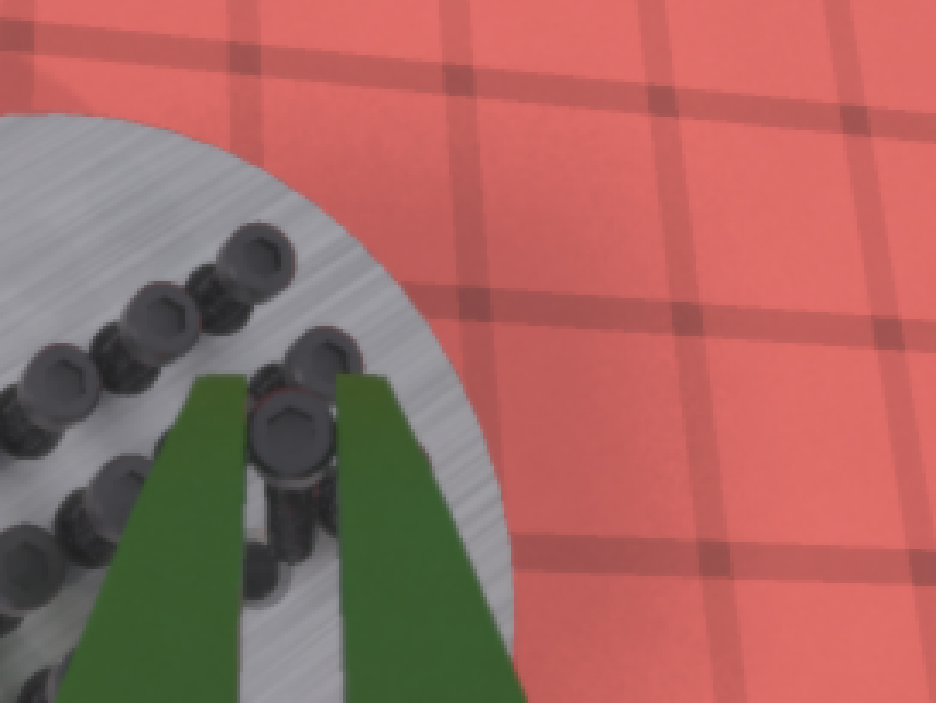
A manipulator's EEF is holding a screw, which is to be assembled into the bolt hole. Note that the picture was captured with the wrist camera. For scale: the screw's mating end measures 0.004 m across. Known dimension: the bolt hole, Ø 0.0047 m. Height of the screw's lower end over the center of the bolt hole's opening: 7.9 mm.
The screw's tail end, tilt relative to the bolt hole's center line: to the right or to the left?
Left

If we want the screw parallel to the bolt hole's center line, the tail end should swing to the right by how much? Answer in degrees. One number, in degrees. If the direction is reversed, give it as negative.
19

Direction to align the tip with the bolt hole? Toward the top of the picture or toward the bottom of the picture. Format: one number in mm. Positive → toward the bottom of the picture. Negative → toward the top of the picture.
0.6

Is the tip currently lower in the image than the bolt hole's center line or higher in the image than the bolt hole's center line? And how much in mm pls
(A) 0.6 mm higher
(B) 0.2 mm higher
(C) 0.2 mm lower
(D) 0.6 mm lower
A

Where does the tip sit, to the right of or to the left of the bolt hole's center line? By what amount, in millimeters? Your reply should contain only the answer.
0.3 mm right

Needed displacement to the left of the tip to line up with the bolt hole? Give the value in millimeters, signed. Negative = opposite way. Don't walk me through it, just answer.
0.3
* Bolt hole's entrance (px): (255, 568)
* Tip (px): (291, 540)
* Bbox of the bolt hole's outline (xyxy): [227, 538, 283, 598]
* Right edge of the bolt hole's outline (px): (283, 570)
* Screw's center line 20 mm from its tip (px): (291, 478)
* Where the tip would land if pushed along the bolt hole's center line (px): (259, 560)
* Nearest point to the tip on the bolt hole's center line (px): (287, 548)
